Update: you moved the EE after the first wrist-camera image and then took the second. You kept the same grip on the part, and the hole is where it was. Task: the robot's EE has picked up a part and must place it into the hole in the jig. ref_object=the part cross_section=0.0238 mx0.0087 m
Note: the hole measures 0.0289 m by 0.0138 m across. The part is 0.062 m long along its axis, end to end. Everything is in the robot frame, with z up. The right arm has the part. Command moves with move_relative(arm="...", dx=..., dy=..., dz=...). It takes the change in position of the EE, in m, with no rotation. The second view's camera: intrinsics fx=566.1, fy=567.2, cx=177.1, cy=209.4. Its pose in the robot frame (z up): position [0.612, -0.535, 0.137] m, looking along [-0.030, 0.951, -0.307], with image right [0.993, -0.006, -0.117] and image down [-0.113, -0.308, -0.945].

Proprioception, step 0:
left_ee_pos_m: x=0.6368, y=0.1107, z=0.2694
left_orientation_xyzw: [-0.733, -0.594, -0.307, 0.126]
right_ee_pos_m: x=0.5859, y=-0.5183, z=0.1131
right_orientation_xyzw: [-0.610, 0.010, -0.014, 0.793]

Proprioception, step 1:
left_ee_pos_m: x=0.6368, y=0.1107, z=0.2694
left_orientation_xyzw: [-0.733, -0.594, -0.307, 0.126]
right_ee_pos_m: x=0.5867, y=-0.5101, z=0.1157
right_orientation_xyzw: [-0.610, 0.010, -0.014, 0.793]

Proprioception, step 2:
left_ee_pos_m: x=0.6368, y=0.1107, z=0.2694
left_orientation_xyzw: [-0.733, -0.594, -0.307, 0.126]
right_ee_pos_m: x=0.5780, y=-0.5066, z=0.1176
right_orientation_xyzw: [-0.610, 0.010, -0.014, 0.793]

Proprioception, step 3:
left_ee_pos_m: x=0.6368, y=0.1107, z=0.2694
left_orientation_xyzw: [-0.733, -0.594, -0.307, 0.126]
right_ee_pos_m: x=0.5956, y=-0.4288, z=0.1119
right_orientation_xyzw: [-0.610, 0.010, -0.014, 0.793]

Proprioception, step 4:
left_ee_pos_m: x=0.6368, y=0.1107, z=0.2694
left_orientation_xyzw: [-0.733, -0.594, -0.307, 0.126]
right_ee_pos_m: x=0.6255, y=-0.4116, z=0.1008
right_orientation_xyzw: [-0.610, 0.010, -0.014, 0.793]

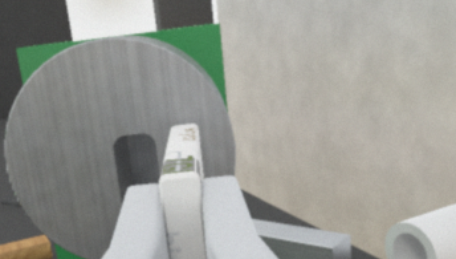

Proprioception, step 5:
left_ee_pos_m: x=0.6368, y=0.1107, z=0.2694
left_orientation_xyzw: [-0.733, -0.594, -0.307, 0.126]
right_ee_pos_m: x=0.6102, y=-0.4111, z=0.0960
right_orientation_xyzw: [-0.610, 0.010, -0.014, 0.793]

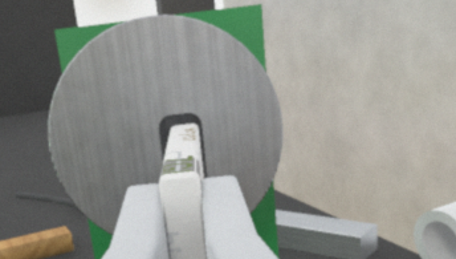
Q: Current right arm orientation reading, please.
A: [-0.610, 0.010, -0.014, 0.793]

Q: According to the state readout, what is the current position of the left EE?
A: x=0.6368, y=0.1107, z=0.2694

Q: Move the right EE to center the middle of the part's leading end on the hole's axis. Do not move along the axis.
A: move_relative(arm="right", dx=-0.0013, dy=0.0000, dz=0.0006)
